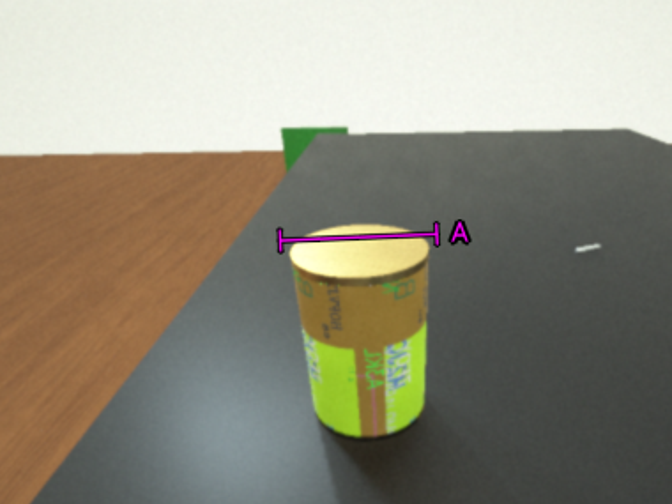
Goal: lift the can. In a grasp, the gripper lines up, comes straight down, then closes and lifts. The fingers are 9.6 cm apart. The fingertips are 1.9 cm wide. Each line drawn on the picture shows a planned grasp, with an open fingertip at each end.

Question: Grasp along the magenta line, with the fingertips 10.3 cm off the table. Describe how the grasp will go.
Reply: It slips out as the fingers close.
